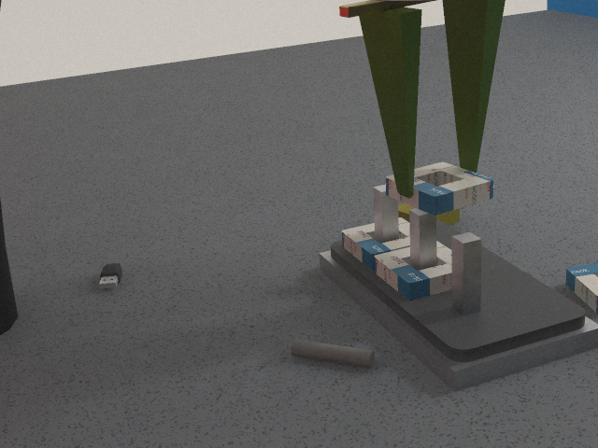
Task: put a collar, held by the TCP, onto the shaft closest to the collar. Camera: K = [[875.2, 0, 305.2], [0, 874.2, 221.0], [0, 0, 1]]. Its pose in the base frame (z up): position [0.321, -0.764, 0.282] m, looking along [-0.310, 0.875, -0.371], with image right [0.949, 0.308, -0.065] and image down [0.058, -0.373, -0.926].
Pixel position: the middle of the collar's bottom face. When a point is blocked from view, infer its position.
(438, 196)

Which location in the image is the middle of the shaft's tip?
(422, 210)

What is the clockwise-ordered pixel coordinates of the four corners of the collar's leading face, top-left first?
(384, 195), (442, 179), (494, 198), (434, 216)

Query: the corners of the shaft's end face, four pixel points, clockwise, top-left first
(409, 209), (426, 205), (436, 211), (419, 215)

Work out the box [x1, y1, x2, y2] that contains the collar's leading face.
[384, 179, 494, 216]

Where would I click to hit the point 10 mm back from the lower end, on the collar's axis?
(439, 182)

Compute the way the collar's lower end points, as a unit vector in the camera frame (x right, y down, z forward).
[0.04, 0.93, 0.36]

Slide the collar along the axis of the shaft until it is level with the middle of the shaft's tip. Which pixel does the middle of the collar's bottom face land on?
(439, 210)

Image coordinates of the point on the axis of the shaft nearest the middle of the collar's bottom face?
(422, 197)

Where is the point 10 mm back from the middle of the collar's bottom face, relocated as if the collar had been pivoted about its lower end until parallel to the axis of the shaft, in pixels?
(438, 182)

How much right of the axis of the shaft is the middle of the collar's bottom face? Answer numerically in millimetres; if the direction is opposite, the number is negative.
10.5

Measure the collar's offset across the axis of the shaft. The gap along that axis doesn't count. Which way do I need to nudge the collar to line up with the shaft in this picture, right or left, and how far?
Left, 10.5 mm

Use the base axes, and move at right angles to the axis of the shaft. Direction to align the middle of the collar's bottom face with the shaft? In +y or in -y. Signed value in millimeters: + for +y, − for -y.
-2.7

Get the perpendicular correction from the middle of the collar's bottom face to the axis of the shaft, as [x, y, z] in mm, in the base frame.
[-10.2, -2.7, 0.0]

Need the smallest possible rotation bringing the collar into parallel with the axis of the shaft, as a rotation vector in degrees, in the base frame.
[1, -1, 0]

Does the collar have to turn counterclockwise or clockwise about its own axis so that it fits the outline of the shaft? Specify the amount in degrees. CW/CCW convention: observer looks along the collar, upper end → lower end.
10 degrees clockwise

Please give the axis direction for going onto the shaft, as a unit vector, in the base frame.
[0.00, 0.00, -1.00]
